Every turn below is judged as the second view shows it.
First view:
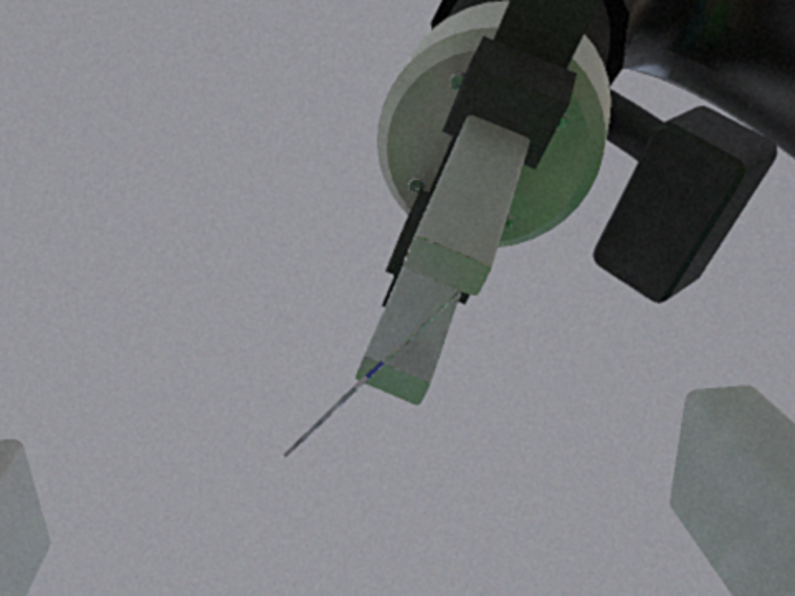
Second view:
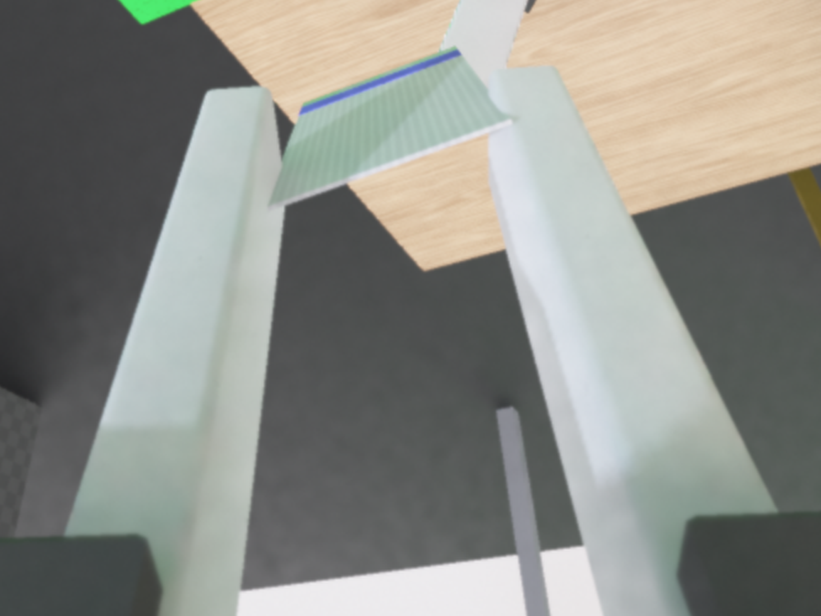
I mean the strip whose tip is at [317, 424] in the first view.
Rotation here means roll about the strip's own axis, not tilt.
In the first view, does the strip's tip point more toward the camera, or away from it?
Toward
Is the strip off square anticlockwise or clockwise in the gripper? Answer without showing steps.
Anticlockwise
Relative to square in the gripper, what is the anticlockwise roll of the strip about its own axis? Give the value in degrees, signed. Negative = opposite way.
17
